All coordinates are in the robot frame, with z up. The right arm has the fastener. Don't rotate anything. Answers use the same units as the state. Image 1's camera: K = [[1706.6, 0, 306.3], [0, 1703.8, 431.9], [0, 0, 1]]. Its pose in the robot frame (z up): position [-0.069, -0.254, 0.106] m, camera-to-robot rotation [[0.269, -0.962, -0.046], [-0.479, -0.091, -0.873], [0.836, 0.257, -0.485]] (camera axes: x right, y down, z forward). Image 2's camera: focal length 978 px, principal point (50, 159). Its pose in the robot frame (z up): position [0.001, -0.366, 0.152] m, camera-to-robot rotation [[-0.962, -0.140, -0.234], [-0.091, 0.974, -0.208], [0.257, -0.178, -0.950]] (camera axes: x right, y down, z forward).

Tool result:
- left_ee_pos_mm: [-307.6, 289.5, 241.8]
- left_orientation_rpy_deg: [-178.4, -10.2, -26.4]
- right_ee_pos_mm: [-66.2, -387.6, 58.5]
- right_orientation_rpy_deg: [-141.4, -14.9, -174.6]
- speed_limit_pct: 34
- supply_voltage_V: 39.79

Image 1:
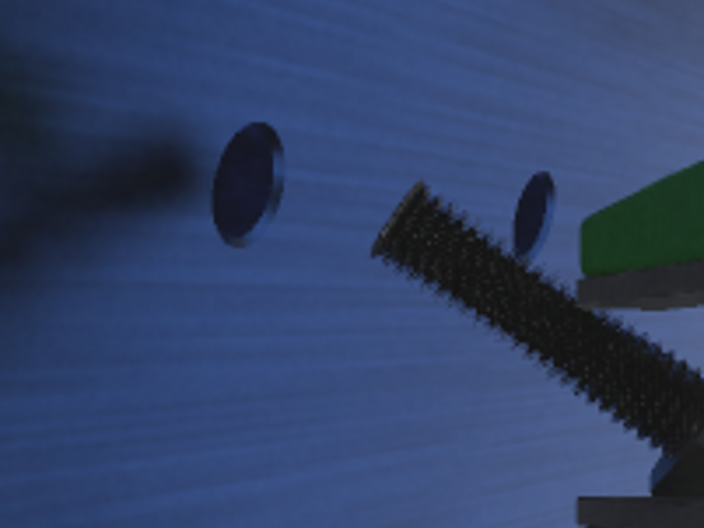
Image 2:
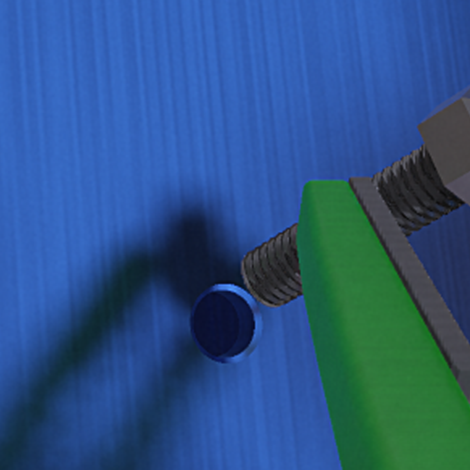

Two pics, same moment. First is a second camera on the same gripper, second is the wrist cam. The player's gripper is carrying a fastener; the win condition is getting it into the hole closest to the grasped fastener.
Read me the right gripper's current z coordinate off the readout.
58.5

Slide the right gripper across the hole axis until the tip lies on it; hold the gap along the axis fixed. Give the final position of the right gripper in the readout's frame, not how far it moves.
[-66.8, -382.5, 58.5]
